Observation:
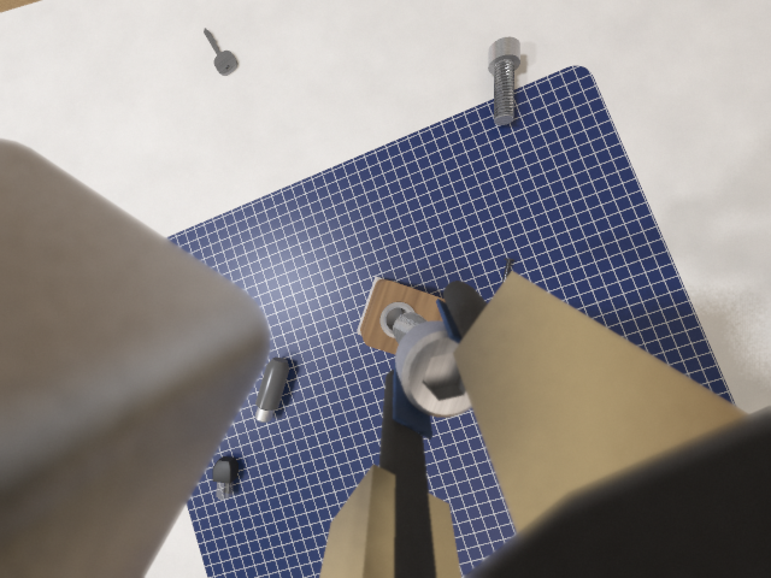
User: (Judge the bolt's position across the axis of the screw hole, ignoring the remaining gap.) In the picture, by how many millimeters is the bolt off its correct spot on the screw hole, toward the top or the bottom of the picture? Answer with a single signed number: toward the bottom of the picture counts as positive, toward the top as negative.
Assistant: -9.7 mm
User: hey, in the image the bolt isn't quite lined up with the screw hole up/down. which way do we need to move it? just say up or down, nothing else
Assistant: down
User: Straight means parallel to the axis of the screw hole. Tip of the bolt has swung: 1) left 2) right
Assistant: 2
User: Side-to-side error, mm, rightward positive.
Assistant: -10.0 mm
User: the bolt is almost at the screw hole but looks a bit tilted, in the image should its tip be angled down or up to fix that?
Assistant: its tip should be angled down.
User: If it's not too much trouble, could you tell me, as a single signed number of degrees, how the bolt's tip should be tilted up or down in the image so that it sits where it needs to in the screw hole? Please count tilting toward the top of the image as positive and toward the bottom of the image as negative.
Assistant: -2°
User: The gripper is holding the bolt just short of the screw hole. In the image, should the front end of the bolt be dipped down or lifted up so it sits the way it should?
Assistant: down
